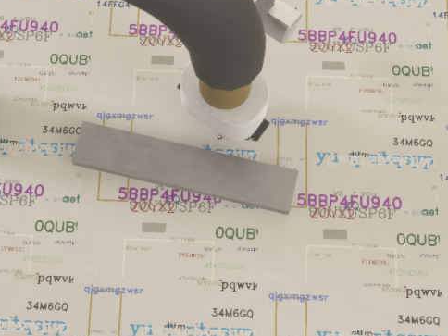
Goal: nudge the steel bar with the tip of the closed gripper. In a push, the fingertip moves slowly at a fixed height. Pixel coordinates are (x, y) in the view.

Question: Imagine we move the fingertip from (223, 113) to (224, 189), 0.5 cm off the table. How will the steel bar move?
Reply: It slides, and turns clockwise by about 20° (seen from above).
